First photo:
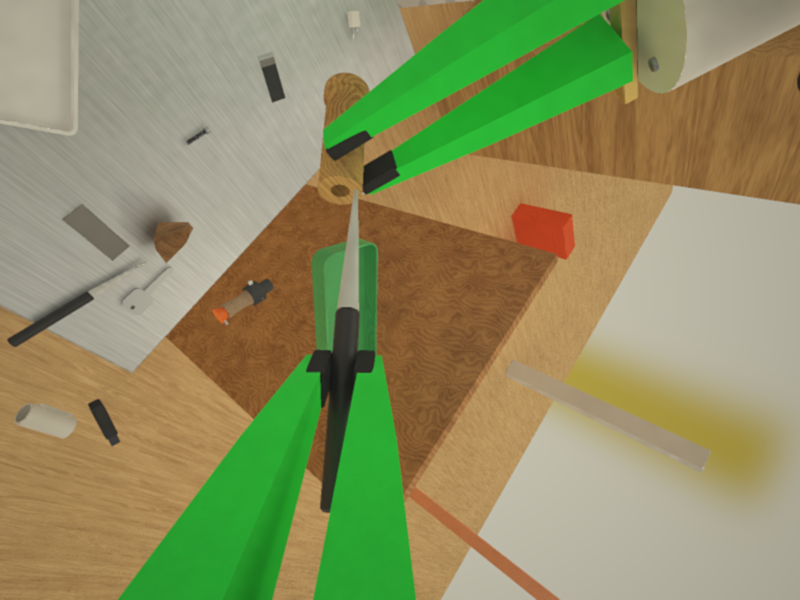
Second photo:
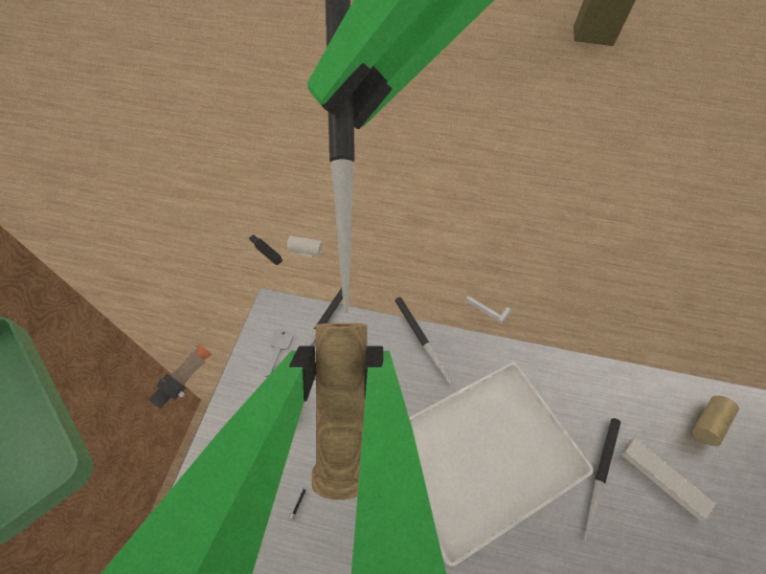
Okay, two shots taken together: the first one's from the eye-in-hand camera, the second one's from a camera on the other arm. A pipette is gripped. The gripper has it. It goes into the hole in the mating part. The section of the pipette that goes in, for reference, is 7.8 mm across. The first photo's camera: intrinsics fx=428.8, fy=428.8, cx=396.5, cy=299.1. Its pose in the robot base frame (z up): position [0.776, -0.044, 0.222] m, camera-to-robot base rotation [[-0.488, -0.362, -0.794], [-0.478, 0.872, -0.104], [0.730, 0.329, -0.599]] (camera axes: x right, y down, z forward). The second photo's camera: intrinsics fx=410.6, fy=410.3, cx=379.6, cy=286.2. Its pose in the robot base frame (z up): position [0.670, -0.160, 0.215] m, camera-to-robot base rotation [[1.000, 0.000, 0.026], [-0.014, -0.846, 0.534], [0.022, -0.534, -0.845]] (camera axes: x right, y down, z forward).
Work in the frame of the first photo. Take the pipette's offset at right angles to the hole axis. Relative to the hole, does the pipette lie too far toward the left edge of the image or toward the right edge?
It lies too far toward the right edge.
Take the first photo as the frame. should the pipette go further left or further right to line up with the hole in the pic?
further left
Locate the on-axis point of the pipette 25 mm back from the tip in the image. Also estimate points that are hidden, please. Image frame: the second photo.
(344, 240)
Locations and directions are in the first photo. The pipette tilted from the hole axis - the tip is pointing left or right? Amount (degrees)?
0.7 deg right
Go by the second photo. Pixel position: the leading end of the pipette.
(346, 312)
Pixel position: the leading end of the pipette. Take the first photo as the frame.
(356, 190)
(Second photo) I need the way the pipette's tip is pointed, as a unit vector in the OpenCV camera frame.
[0.03, 1.00, -0.02]
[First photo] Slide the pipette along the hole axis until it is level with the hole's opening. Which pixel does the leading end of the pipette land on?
(356, 180)
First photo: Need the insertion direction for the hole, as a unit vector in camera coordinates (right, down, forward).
[0.00, -0.91, 0.41]
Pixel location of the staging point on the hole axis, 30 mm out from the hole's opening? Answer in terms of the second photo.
(341, 243)
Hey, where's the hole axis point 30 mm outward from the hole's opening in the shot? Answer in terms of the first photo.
(335, 251)
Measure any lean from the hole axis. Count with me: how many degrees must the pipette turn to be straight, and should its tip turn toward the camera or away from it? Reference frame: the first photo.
2.6 degrees, away from the camera.
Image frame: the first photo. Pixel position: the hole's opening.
(340, 190)
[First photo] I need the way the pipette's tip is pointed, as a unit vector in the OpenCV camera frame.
[0.02, -0.93, 0.37]
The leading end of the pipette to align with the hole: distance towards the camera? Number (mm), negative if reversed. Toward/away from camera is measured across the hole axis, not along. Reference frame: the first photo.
-7.9
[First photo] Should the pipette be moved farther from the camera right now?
Yes
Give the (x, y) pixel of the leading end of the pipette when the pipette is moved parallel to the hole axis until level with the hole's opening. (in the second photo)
(346, 328)
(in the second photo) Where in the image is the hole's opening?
(341, 325)
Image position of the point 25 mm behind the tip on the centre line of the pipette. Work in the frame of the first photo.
(352, 244)
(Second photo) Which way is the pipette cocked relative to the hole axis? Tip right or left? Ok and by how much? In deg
1.5 deg right
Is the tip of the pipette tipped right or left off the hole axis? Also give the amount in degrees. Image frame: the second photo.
1.5 deg right
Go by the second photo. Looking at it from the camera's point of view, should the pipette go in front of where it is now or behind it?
behind
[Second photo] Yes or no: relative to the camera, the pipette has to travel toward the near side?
No
